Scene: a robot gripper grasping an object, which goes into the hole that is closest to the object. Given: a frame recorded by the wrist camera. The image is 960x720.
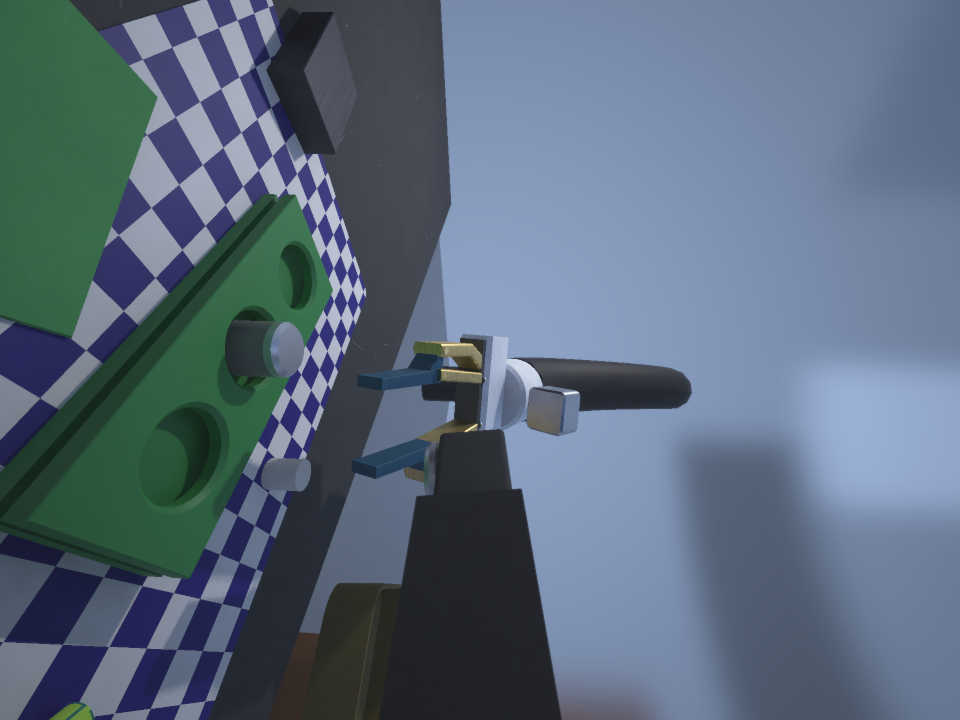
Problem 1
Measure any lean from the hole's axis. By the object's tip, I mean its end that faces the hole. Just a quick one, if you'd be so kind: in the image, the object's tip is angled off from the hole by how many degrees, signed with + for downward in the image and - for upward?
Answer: +7°
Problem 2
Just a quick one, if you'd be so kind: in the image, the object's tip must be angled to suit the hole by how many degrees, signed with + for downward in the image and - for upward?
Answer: -7°
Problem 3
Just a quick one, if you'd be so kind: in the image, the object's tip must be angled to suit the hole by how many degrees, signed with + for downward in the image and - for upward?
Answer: -7°
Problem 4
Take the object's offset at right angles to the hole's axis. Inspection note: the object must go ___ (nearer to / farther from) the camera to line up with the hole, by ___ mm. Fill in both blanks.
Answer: Nearer to, 8.6 mm
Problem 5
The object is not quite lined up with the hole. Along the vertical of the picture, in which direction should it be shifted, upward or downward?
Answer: Upward
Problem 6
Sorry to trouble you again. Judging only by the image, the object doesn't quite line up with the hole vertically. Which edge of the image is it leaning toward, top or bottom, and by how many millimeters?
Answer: Bottom, 3.3 mm
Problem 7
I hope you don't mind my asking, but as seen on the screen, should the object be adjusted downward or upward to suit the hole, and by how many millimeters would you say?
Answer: Upward, 3.3 mm
